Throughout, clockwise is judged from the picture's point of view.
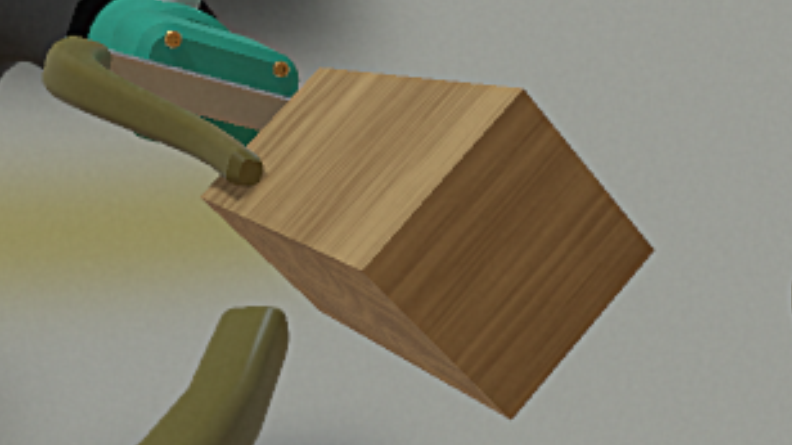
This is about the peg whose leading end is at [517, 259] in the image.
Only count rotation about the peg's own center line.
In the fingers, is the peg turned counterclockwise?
no
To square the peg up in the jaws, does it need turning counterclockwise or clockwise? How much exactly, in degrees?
counterclockwise, 31 deg
